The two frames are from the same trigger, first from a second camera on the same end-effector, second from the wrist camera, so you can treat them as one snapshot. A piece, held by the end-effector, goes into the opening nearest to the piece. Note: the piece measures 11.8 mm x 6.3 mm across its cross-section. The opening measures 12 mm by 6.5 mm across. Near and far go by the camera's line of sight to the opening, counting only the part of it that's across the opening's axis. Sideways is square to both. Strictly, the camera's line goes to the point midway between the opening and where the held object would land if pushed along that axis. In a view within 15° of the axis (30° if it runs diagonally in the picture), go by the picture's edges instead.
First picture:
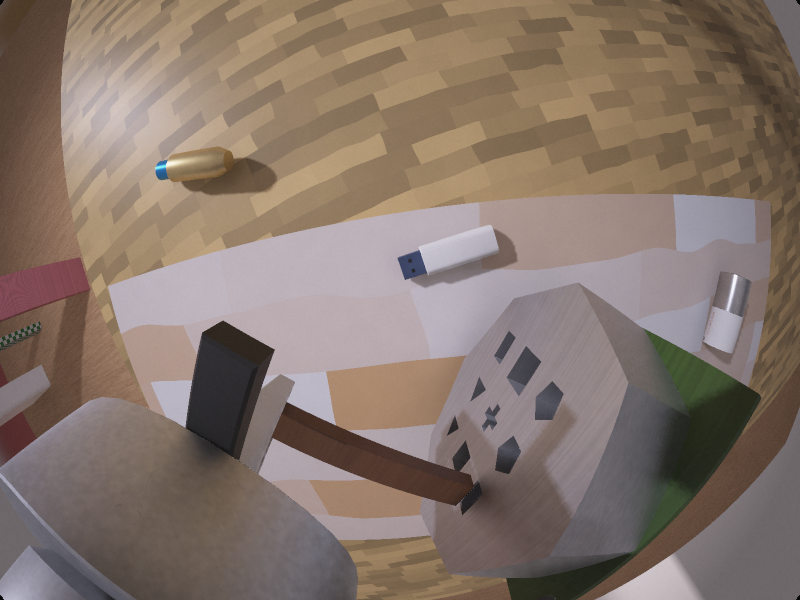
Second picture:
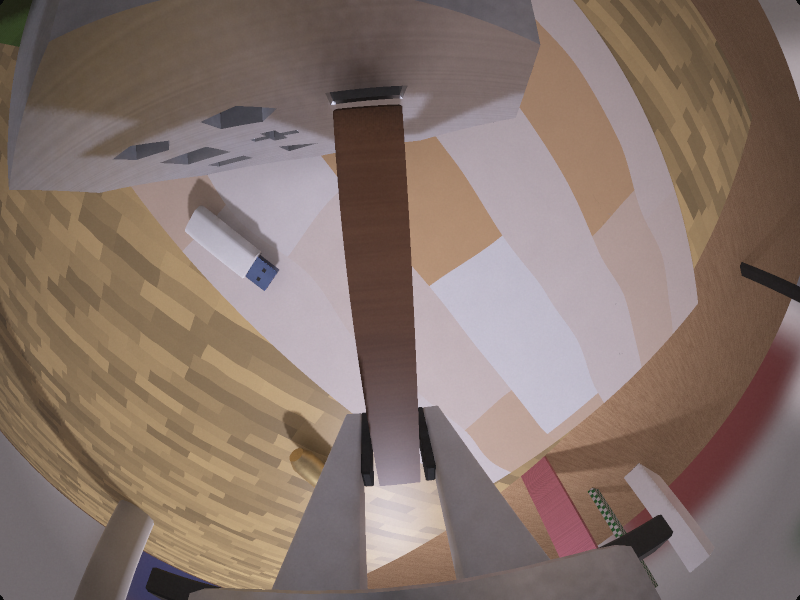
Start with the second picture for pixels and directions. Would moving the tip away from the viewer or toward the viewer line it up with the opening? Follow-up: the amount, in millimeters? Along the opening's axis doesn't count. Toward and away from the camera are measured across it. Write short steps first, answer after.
The second picture: tip at (367, 109), opening at (366, 94)
The first picture: tip at (464, 490), opening at (470, 497)
Let g be the gap along the axis, d the offset away from the second picture's camera, and s the offset to the right in the second picture
s ≈ 0.0 mm
In the second picture it looks 2.8 mm out along the axis: 0.95 g + 0.3 d = 2.8
In the first picture it looks -2.1 mm across the axis (down is positive): -0.68 d + 0.73 s = -2.1
Solving: g = 2.0 mm, d = 3.1 mm
=> Toward, 3.1 mm
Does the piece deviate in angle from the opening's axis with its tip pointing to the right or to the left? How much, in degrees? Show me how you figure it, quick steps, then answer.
Tip at (367, 109)
50 mm back along its center line: (387, 359)
If it were straight, that would be at (392, 358)
The difference has a component of 5.5 px to the left
At about 4.65 px/mm, that's 5.5 / 4.65 = 1.2 mm
Its back end leans asin(1.2 / 50) = 1° that way, so its tip points to the right
=> Right, 1°
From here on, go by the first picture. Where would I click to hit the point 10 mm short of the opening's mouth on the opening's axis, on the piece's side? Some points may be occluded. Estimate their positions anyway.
(446, 492)
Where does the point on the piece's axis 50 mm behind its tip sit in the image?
(334, 446)
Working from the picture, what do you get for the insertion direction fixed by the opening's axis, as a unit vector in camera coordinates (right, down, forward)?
[0.90, 0.42, 0.10]
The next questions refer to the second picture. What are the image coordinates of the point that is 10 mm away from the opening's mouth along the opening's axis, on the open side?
(371, 149)
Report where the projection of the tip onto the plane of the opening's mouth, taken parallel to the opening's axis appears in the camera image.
(366, 99)
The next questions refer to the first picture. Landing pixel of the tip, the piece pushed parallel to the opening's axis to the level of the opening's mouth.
(468, 491)
